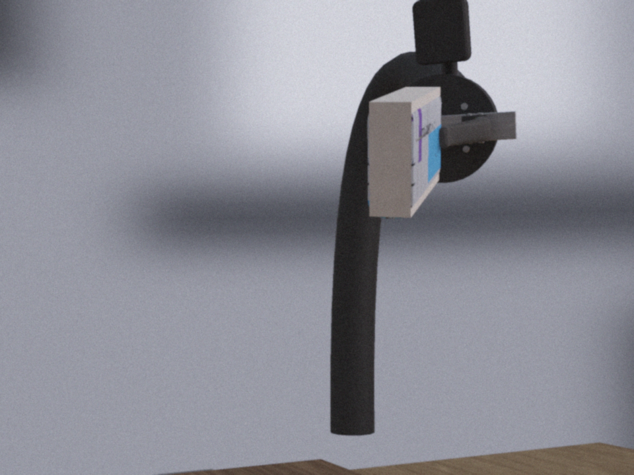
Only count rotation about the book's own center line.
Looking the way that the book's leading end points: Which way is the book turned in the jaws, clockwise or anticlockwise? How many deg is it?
4 degrees anticlockwise
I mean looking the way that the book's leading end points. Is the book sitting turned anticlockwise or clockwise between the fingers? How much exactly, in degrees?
4 degrees anticlockwise
